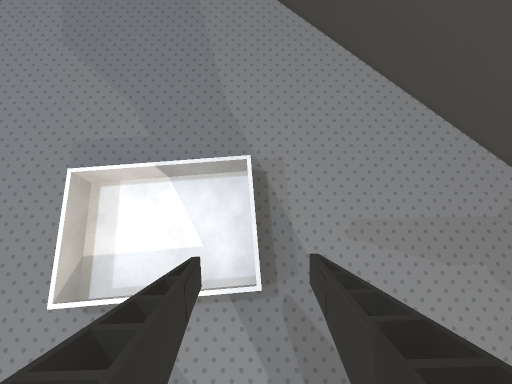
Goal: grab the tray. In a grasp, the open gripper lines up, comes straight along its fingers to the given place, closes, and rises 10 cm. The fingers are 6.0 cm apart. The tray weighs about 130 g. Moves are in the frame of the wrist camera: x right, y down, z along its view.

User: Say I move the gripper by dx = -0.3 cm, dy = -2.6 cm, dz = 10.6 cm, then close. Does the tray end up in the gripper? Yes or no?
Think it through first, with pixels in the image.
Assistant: Open fingertips: [221, 210] and [283, 209]
Their height above the table: 2.7 cm
Way in: clear.
The fingers overlap it by 1.3 cm from their tips.
Width at the pads: 0.4 cm
Once gripped, the pads press on it head-on.
Weight: about 130 g
Center of mass: [166, 229]
The pads can hold that.
Answer: Yes

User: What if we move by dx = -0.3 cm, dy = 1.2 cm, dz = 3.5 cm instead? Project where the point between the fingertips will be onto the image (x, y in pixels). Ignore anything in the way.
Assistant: [251, 271]

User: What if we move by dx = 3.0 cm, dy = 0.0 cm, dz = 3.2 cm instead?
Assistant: [300, 255]
